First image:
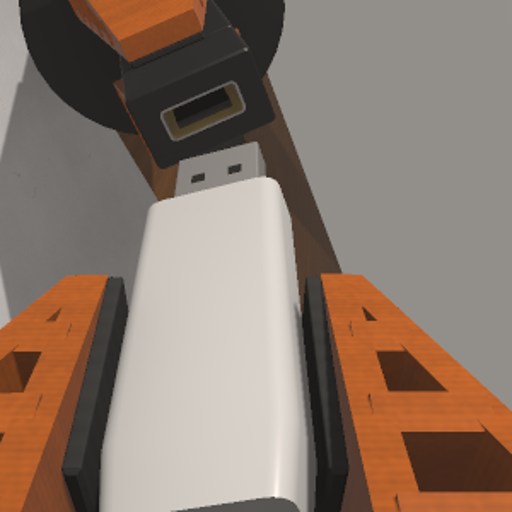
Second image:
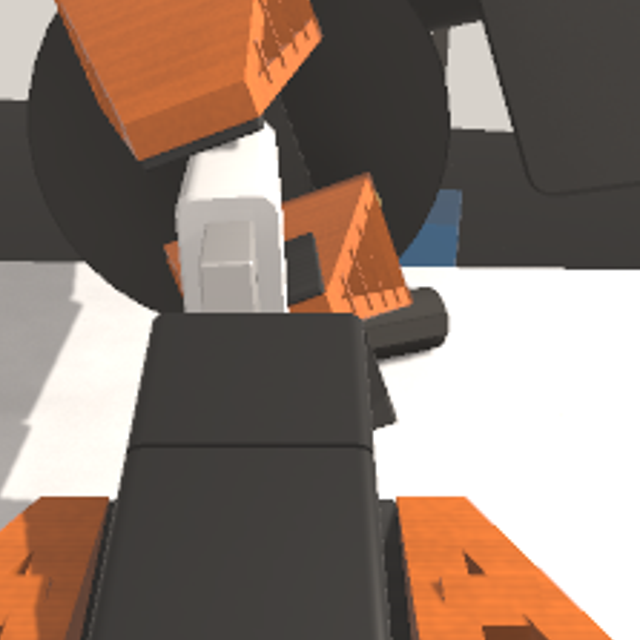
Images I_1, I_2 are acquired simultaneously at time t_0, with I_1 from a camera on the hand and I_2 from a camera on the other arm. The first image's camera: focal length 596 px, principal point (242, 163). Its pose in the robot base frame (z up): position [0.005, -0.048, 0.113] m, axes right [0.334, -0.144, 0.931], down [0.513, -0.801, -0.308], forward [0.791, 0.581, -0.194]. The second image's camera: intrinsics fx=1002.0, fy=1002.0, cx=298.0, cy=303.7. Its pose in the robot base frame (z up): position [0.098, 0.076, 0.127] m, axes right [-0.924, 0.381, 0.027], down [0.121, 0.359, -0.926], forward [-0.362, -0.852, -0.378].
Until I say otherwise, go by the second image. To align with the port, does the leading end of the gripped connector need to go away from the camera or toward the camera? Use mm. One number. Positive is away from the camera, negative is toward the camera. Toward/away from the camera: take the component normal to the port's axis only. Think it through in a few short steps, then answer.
The second image: tip at (231, 330), port at (260, 430)
The first image: tip at (222, 162), port at (203, 111)
Let g be the gap along the axis, d the offset away from the second image's camera, and s the offset to the right in the second image
s ≈ -2.8 mm
In the second image it looks 8.1 mm out along the axis: 0.67 g - 0.74 d - 0.02 s = 8.1
In the first image it looks -0.3 mm across the axis (right is positive): -0.99 d - 0.11 s = -0.3
Solving: g = 12.7 mm, d = 0.6 mm
Final answer: -0.6

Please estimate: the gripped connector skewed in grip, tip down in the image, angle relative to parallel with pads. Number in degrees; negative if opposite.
0

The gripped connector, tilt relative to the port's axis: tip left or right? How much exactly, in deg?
1° right

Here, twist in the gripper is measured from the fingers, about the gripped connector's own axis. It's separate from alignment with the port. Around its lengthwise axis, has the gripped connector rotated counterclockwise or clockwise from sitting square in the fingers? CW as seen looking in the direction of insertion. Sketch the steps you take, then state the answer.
Across its tip, its midline runs from (204, 332) to (258, 329)
Square in the fingers, that would run from (205, 339) to (256, 322)
So it's rolled about 17° counterclockwise
Final answer: counterclockwise

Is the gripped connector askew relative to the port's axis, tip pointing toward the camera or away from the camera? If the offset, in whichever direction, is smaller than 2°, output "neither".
toward

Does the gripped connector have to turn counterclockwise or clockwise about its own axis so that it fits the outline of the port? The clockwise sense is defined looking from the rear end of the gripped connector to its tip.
counterclockwise
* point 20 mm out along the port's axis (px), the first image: (227, 169)
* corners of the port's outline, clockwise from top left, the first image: (161, 113), (233, 82), (244, 109), (174, 140)
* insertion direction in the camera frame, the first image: [-0.22, -0.47, 0.86]
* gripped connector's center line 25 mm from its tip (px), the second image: (236, 240)
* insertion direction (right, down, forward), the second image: [0.00, 0.58, -0.82]
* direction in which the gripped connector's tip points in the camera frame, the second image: [0.04, 0.36, -0.93]
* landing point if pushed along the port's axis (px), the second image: (221, 433)
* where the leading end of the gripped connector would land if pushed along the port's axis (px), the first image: (207, 126)
